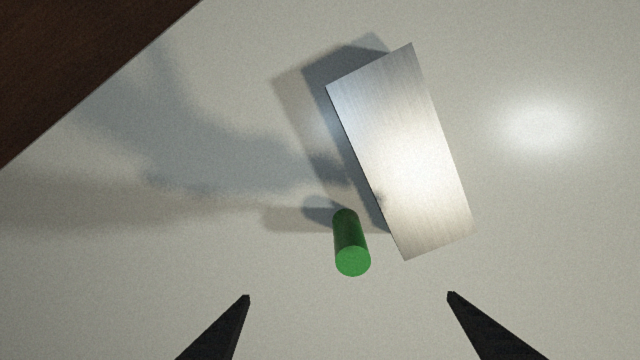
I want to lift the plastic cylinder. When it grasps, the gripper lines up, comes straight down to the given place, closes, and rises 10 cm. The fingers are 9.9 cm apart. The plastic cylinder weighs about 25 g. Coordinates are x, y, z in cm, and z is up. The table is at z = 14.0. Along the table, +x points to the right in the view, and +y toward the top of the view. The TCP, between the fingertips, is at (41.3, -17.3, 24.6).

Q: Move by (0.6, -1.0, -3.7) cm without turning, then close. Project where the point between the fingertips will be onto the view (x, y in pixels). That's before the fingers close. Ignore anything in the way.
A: (351, 269)

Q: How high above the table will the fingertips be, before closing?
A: 6.9 cm

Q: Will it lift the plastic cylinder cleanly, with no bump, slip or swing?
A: No
